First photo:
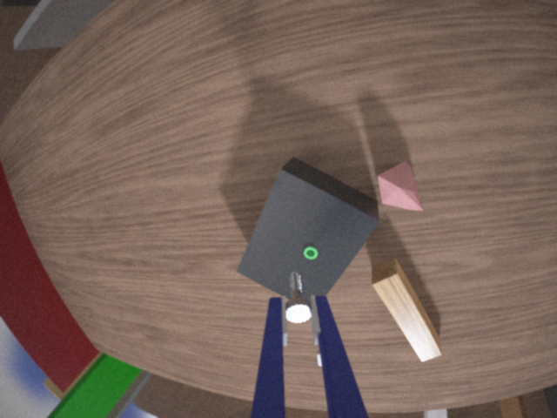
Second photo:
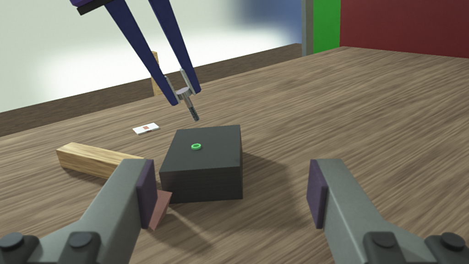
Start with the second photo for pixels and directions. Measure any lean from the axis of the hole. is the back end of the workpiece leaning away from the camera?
no
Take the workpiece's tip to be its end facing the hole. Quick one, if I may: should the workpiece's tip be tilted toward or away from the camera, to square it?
Toward
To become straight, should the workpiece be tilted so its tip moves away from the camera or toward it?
It should be tilted so its tip moves toward the camera.
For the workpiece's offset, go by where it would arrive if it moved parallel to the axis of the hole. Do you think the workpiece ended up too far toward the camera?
No
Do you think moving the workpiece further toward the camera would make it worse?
No
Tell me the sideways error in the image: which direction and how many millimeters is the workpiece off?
Right, 4.8 mm
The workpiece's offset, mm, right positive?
4.8 mm
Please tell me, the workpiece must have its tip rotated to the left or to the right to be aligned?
To the left.
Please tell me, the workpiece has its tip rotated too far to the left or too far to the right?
Too far to the right.
